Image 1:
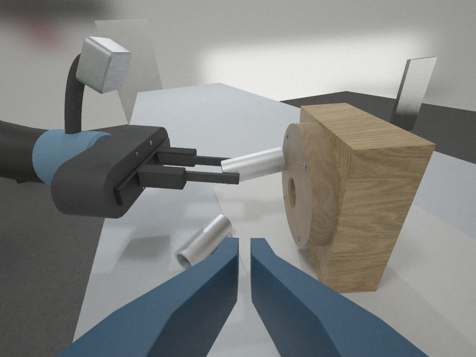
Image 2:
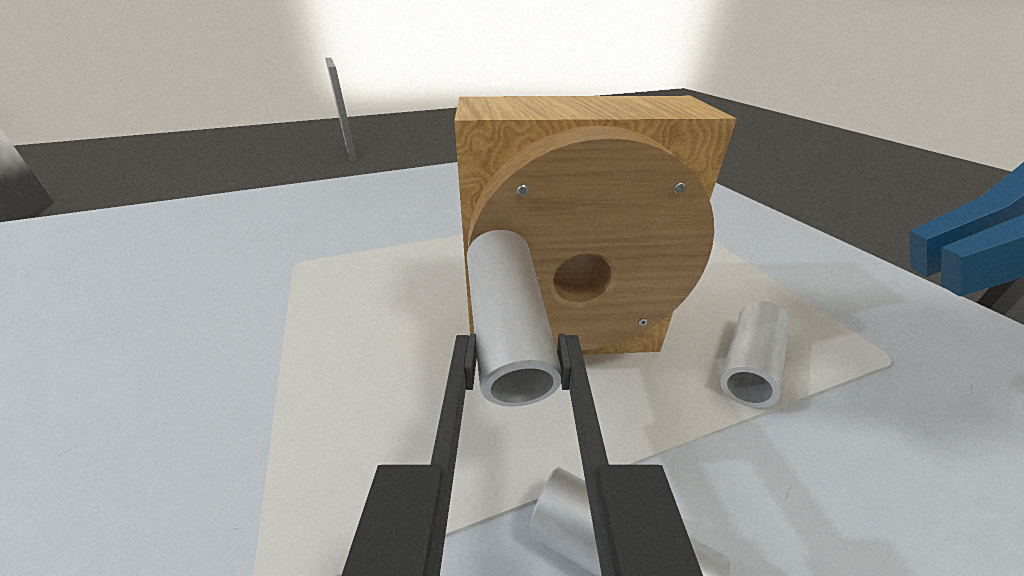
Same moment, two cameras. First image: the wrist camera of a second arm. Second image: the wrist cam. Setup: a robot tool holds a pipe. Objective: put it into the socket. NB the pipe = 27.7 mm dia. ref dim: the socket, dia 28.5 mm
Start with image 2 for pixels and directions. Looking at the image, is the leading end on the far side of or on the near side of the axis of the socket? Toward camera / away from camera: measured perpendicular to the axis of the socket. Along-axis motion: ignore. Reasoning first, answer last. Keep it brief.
Image 2: leading end at (498, 254), socket at (583, 281)
Image 1: leading end at (282, 158), socket at (291, 192)
Let g be the gap along the axis, d the offset away from image 2's camera, and s the offset to the right in image 2
s ≈ -35.5 mm
In image 2 it looks -23.6 mm out along the axis: 0.62 g + 0.78 d + 0.12 s = -23.6
In image 1 it looks 7.4 mm out along the axis: 0.98 g + 0.08 d - 0.2 s = 7.4
Solving: g = 2.5 mm, d = -26.8 mm
Answer: Near side
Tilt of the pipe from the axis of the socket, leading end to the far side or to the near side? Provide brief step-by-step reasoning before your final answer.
If it were straight, the pipe would be seen about 32° from end-on
It's seen about 41° from end-on
Its rear end leans 41 - 32 = 9° to the far side, so its leading end points to the near side
Answer: Near side
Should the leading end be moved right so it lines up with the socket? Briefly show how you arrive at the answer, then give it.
Leading end at (498, 254), socket at (583, 281)
Gap along the axis ≈ 2.6 mm
Pushed straight in, it lands at (498, 251)
Its miss has a component of 76.6 px left
Scale that way ≈ 2.15 px/mm
Offset = 76.6 / 2.15 = 35.6 mm
Answer: Yes
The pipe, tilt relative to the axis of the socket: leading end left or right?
Left
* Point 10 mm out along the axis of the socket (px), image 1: (281, 193)
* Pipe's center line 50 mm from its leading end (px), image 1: (238, 169)
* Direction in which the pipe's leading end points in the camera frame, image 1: [0.97, -0.24, -0.03]
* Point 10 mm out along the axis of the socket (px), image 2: (587, 294)
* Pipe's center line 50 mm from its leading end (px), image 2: (514, 345)
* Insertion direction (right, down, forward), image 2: [-0.06, -0.60, 0.80]
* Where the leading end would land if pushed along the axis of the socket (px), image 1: (284, 158)
